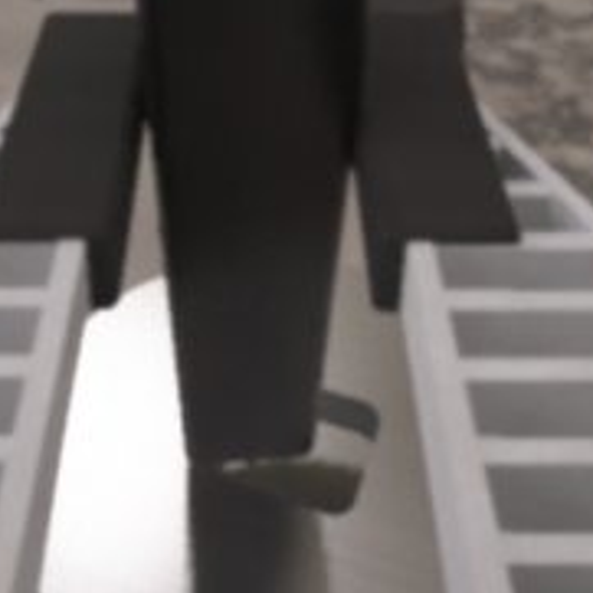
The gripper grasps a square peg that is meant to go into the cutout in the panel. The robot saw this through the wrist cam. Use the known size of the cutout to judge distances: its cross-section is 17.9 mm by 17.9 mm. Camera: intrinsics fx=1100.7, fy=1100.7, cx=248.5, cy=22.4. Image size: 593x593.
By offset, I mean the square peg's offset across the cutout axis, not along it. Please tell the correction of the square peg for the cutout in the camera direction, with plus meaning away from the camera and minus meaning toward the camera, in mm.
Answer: +2.2 mm

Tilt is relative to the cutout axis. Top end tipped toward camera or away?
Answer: toward

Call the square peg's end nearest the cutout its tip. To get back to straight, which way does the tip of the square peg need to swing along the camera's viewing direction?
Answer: Toward the camera

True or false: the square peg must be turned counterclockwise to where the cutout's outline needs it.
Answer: False

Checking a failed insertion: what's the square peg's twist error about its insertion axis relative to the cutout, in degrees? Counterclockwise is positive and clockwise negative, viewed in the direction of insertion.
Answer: 25°

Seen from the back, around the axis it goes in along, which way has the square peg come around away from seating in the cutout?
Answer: Counterclockwise

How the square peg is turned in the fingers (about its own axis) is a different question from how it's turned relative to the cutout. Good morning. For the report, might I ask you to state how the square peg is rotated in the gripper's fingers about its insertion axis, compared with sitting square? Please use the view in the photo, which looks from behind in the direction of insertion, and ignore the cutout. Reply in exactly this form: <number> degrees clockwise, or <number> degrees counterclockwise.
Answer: 5 degrees counterclockwise

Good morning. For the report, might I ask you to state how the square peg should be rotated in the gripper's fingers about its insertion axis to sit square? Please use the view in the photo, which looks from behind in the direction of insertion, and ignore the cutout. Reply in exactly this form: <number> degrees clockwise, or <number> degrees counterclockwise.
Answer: 5 degrees clockwise

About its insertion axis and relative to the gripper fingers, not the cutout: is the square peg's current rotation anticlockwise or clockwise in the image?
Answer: anticlockwise

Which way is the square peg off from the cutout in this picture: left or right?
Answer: left

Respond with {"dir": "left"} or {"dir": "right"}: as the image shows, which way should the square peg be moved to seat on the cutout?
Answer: {"dir": "right"}

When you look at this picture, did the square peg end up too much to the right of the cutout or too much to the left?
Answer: left
